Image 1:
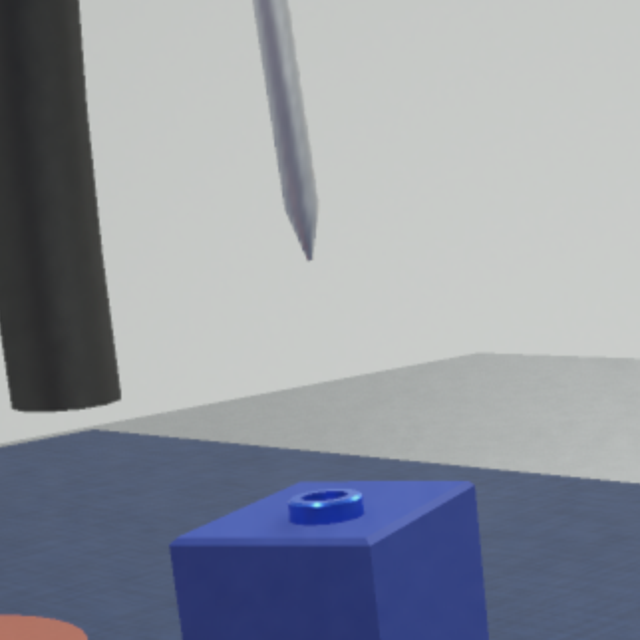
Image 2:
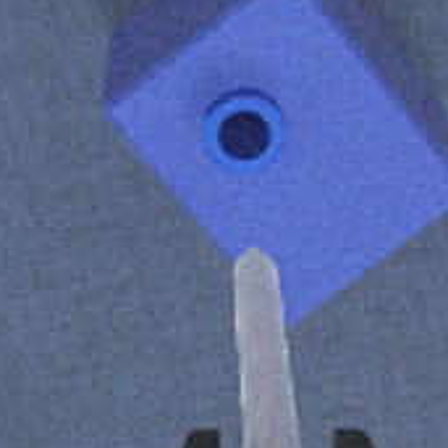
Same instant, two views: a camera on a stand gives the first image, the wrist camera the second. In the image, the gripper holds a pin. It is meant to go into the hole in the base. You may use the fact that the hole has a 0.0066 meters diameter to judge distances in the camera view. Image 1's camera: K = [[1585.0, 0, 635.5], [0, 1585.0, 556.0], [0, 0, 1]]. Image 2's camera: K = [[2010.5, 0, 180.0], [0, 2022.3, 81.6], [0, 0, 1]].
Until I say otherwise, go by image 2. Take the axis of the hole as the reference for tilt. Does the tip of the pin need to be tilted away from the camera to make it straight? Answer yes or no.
no
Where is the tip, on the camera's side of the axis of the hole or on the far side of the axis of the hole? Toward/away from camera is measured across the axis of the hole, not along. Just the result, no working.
Far side
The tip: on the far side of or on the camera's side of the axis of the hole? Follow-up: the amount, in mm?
Far side, 2 mm
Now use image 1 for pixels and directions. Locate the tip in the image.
(310, 260)
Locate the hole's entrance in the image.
(324, 496)
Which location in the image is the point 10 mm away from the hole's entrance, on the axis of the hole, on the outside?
(316, 425)
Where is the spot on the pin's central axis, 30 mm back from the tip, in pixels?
(274, 27)
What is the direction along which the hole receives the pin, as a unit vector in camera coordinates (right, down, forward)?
[0.06, 0.97, 0.24]
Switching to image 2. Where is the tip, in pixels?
(252, 249)
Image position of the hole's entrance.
(244, 135)
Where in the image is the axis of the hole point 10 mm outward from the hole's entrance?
(246, 163)
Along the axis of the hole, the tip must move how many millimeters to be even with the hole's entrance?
32 mm
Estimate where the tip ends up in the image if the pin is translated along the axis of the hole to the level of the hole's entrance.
(244, 149)
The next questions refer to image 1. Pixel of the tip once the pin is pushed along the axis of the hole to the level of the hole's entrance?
(336, 493)
